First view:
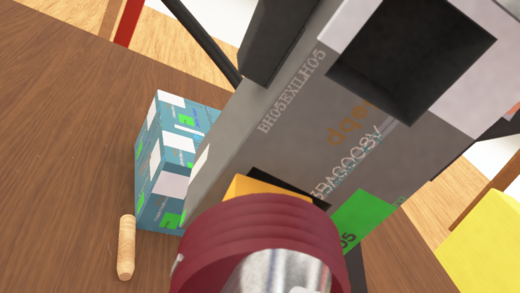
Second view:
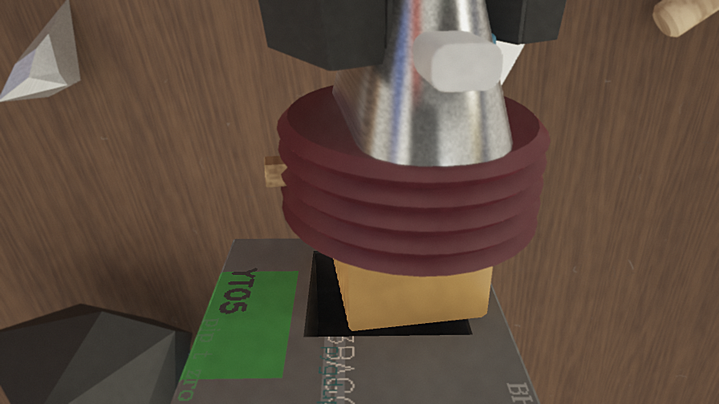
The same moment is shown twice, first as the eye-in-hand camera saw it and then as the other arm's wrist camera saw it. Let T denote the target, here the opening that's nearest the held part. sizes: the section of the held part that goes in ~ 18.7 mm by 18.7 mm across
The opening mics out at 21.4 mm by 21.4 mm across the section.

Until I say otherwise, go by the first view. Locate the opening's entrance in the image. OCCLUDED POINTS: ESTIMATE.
[268, 215]
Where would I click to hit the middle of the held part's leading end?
[258, 211]
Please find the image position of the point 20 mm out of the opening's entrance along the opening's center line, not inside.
[269, 287]
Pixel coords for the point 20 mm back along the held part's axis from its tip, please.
[257, 282]
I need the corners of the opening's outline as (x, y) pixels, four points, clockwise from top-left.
[253, 167], [330, 205], [280, 255], [208, 225]
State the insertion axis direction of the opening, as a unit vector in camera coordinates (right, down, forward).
[0.00, -0.58, 0.81]
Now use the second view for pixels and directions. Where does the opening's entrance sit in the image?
[383, 287]
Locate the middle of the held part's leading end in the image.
[402, 286]
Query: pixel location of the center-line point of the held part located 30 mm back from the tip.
[410, 85]
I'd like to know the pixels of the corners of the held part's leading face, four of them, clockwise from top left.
[335, 259], [443, 250], [481, 317], [352, 331]
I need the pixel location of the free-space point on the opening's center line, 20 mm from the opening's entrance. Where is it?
[385, 161]
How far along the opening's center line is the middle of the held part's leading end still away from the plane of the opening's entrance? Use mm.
0 mm
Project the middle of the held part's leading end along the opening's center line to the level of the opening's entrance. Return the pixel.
[402, 287]
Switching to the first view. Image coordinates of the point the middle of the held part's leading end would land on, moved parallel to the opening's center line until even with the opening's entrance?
[258, 210]
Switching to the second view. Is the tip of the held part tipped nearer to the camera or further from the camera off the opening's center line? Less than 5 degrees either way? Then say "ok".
ok
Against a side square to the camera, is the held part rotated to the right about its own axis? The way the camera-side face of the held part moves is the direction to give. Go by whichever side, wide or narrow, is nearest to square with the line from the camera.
Yes
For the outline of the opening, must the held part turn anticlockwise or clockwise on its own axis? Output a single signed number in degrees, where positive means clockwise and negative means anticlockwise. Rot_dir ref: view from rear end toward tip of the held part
8
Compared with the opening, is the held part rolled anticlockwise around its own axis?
Yes
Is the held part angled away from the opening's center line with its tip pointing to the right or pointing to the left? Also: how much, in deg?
0 degrees
